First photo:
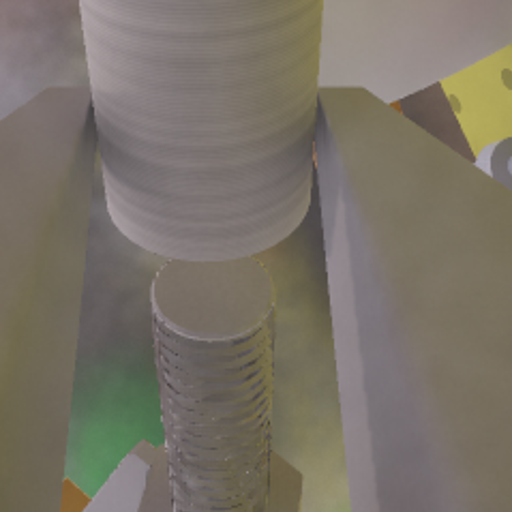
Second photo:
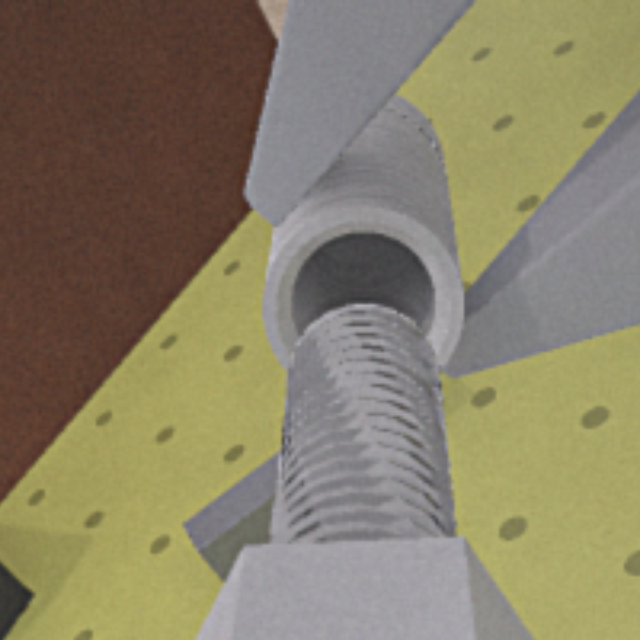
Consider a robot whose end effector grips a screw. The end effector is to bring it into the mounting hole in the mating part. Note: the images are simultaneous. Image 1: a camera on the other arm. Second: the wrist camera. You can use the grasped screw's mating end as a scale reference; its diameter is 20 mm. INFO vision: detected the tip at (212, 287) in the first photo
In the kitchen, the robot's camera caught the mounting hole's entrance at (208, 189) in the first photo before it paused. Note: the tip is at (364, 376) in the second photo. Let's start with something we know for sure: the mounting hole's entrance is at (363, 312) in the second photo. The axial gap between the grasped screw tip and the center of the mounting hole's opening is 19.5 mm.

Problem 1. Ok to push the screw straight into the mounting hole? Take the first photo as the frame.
Yes. It's lined up and straight, so slide it straight in.
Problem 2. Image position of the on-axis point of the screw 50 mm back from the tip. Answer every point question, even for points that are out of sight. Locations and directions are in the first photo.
(219, 468)
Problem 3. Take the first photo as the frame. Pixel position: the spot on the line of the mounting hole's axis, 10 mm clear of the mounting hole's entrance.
(210, 241)
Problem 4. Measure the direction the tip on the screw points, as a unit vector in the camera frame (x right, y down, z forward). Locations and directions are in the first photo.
[-0.03, -0.80, -0.59]
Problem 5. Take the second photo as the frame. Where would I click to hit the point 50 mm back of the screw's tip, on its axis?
(363, 610)
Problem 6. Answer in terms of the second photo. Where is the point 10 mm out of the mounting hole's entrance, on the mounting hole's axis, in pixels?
(363, 343)
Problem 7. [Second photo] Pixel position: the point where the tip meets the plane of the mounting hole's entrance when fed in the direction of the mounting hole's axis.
(364, 312)
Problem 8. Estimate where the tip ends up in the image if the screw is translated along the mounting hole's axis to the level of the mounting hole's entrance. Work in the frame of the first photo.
(209, 189)
